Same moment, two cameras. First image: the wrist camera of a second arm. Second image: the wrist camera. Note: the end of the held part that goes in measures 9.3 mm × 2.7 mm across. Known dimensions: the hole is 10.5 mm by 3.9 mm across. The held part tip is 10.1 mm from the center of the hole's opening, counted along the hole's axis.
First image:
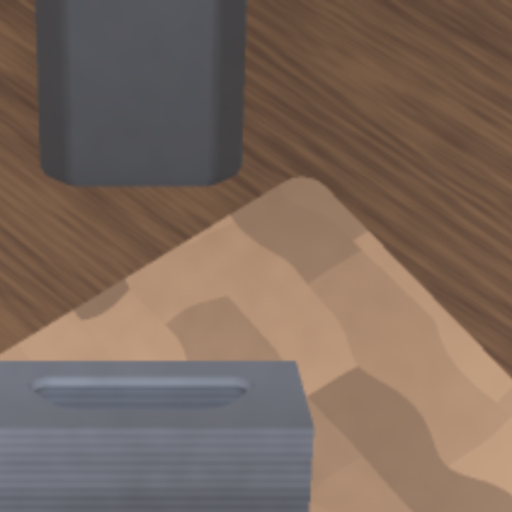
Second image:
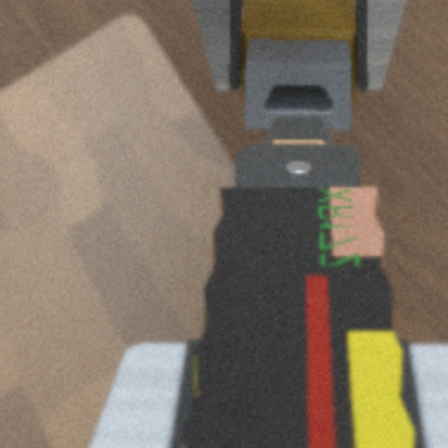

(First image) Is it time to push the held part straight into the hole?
Yes. It's lined up and straight, so slide it straight in.
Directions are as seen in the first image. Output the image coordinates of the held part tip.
(141, 179)
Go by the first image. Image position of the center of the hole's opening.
(141, 392)
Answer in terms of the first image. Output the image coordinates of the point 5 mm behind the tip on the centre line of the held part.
(141, 64)
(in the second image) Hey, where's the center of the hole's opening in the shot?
(298, 98)
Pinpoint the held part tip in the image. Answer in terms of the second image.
(298, 126)
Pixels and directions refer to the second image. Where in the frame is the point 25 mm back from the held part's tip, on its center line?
(298, 211)
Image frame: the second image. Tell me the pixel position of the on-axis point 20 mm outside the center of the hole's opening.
(298, 156)
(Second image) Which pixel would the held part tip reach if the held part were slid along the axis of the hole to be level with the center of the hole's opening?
(298, 98)
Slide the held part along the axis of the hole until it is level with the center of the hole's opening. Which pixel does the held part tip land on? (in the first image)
(141, 392)
